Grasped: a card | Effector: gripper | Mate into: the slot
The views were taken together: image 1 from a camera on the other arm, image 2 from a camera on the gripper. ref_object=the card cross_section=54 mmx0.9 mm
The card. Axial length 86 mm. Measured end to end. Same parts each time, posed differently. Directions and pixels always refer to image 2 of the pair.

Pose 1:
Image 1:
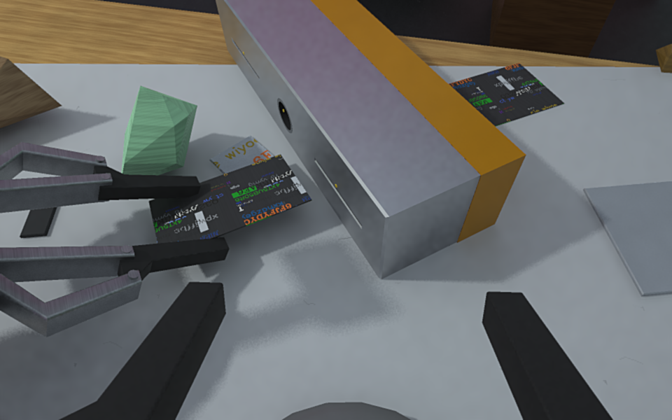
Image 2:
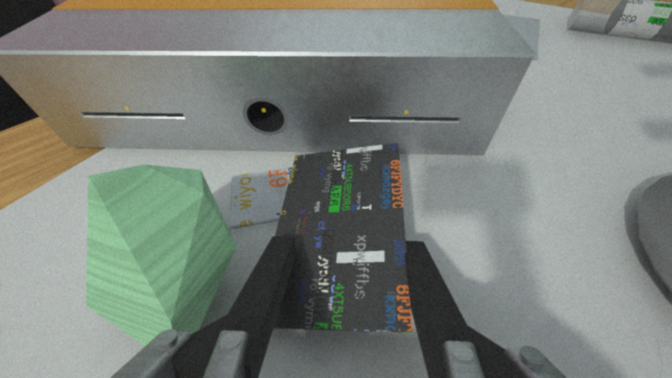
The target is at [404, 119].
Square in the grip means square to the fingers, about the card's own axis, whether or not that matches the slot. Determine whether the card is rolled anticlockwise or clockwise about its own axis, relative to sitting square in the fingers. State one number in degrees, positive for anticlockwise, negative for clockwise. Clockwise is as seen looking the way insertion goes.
13
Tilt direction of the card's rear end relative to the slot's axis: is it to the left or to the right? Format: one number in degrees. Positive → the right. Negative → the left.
-2
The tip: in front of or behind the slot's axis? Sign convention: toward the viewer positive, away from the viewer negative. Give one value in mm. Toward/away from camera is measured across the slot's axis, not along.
-6.0
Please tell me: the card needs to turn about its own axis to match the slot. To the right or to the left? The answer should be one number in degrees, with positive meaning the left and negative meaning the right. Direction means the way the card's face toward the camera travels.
-13
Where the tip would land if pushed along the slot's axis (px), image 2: [345, 133]

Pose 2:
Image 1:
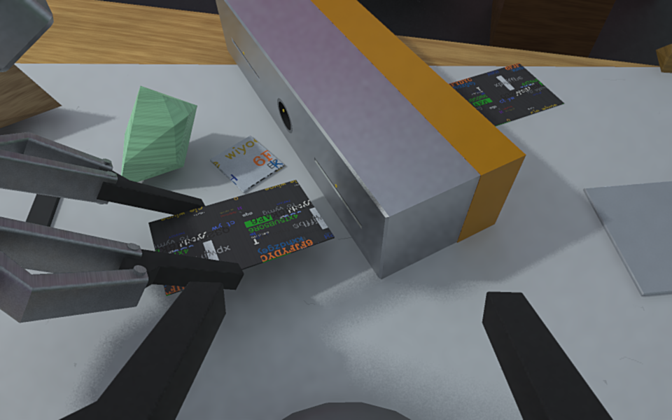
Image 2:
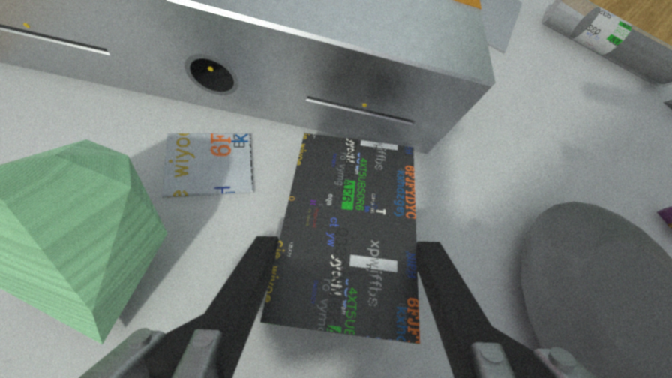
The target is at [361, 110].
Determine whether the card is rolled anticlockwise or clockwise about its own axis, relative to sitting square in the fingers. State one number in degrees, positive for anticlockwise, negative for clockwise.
-5
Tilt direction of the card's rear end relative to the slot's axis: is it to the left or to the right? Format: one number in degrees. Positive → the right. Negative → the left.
-1
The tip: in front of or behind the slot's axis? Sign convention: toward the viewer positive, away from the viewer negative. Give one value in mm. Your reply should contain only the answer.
-4.7
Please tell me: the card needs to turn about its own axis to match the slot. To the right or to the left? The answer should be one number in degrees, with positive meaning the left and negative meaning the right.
-10
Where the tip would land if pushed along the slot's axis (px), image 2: [360, 117]

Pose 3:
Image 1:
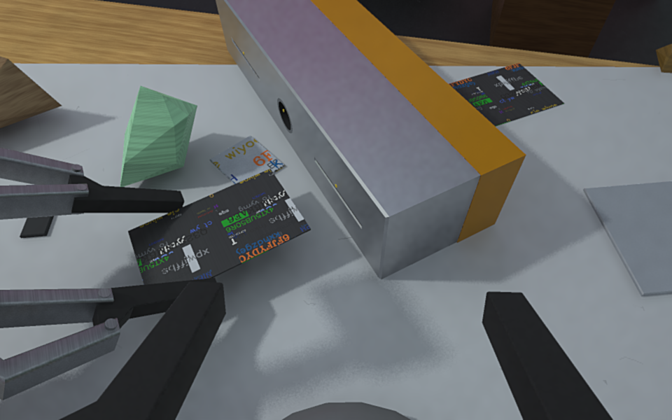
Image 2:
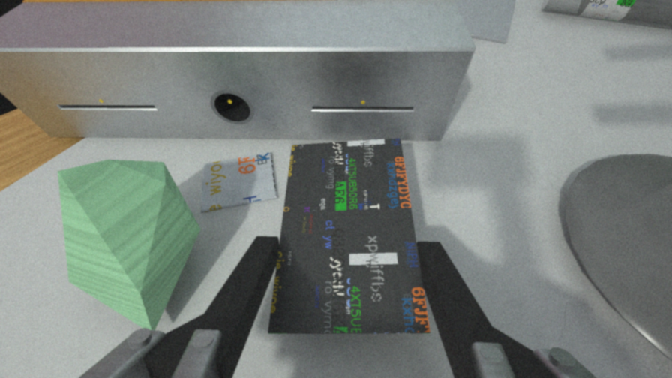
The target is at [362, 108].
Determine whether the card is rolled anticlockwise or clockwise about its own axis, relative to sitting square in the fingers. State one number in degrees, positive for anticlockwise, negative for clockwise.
5
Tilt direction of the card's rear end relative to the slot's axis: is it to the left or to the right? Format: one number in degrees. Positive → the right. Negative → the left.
1
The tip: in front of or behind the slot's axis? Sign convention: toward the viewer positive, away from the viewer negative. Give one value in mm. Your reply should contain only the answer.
-0.2
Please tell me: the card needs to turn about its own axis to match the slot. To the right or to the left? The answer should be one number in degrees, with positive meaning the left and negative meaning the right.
-5
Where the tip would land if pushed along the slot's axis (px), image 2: [346, 109]

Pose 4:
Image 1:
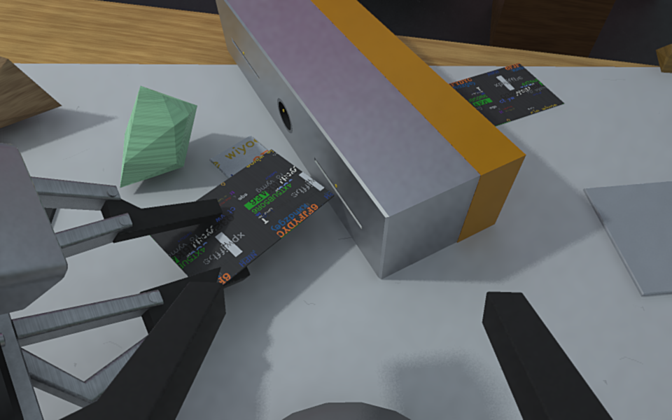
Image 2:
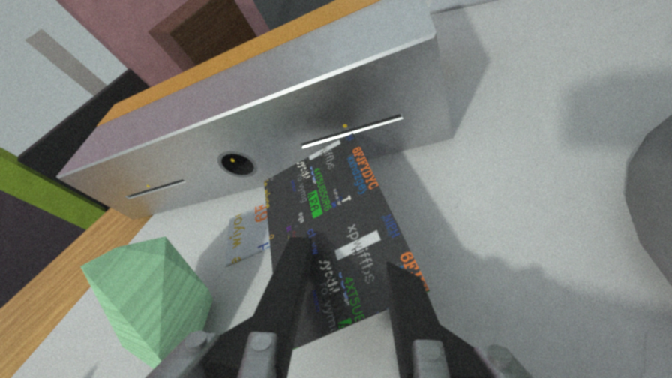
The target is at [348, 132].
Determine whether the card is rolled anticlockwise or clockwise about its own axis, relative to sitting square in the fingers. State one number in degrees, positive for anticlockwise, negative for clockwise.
25
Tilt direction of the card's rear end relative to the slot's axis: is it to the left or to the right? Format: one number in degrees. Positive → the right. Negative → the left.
15
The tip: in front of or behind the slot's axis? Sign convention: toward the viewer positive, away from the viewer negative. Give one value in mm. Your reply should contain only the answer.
-10.6
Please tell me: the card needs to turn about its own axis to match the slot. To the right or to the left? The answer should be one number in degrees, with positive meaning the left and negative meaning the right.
-2
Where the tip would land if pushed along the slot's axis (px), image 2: [309, 143]
